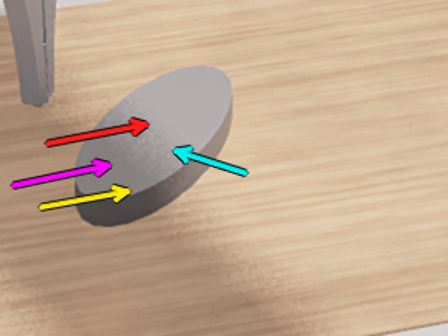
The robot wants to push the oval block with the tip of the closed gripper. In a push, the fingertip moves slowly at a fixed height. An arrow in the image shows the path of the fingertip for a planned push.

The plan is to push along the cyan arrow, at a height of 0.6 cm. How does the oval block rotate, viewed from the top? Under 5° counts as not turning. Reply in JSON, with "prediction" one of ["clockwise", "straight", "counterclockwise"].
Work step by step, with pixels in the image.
The push goes from [245, 172] to [176, 151].
In the image, it goes mostly left.
The center of mass is at [156, 141].
The push's line passes through the center of mass.
Pushing left, through the center of mass, slides it with almost no turn.
Answer: {"prediction": "straight"}
